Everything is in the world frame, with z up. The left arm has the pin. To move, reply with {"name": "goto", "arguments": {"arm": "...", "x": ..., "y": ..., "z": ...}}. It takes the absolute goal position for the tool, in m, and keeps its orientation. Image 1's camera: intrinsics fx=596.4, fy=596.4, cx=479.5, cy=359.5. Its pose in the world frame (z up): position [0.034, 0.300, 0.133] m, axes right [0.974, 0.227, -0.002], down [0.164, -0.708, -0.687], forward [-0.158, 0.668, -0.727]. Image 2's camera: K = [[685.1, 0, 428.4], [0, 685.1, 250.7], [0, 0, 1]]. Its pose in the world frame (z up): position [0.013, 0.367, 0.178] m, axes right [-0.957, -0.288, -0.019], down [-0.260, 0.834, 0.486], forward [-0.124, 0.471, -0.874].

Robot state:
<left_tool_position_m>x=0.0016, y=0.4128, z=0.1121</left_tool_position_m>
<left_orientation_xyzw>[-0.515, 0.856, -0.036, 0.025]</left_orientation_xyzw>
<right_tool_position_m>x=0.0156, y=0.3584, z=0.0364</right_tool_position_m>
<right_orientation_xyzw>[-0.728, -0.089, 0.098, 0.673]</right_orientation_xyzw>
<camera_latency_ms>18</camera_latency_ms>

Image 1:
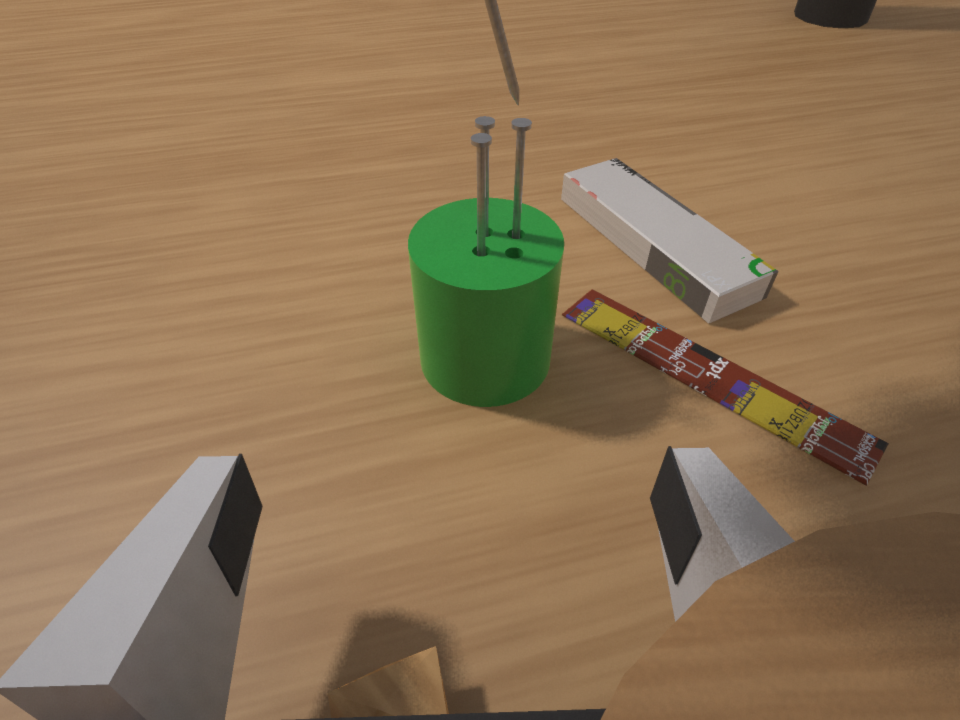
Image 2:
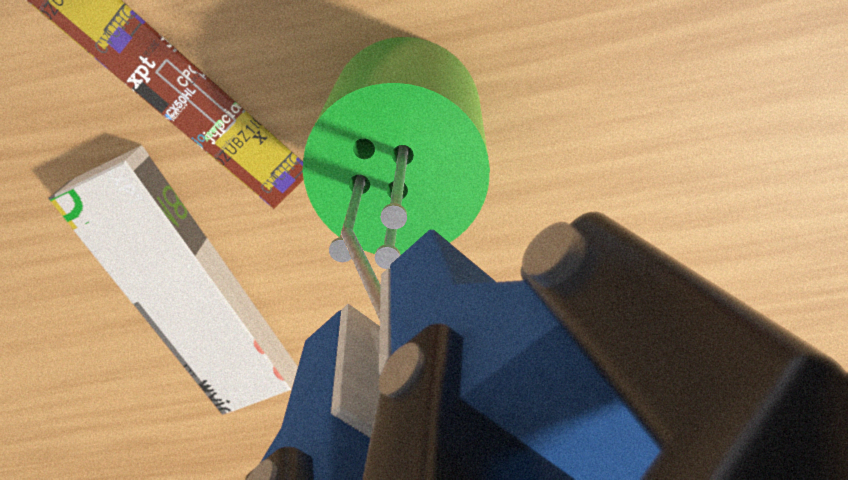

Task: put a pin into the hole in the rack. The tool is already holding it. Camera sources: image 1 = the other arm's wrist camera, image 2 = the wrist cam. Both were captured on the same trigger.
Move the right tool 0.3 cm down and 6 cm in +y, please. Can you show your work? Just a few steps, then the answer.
Now at x=0.0156, y=0.3584, z=0.0364
Move by x=0.0000, y=0.0600, z=-0.0030
x: 0.0156 + 0.0000 = 0.0156
y: 0.3584 + 0.0600 = 0.4184
z: 0.0364 - 0.0030 = 0.0334
Answer: {"name": "goto", "arguments": {"arm": "right", "x": 0.0156, "y": 0.4184, "z": 0.0334}}
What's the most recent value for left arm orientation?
[-0.515, 0.856, -0.036, 0.025]
